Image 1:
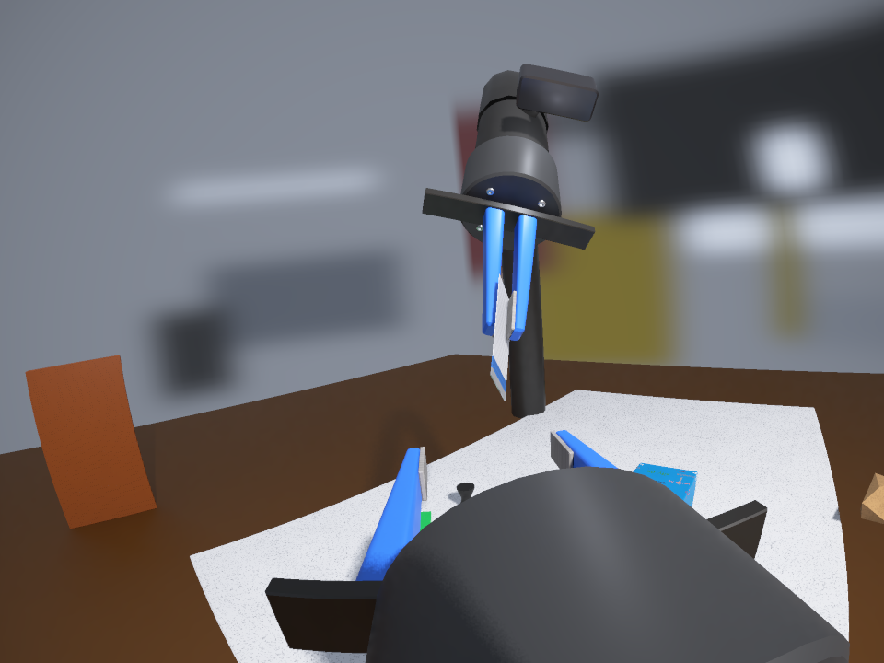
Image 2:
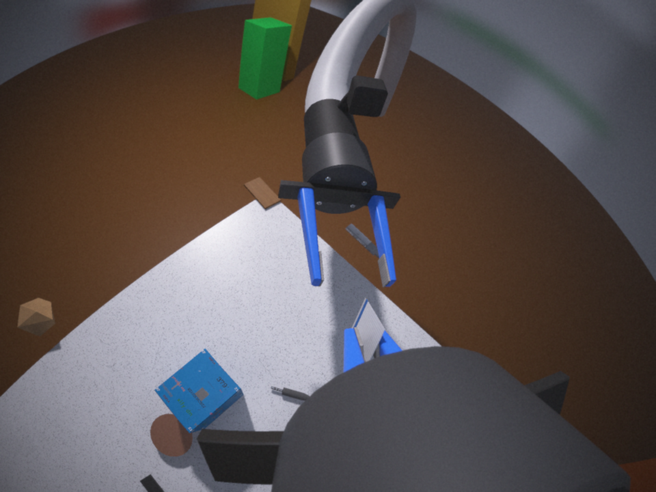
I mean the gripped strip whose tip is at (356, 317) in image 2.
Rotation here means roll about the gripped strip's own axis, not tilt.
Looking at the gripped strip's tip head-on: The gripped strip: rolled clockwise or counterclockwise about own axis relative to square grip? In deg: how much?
counterclockwise, 28°
